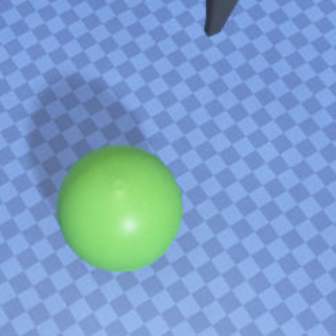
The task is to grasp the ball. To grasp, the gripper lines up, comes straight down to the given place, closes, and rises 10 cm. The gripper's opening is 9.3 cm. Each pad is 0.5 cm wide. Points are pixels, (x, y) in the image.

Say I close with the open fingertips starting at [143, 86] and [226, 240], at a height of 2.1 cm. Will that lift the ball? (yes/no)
no
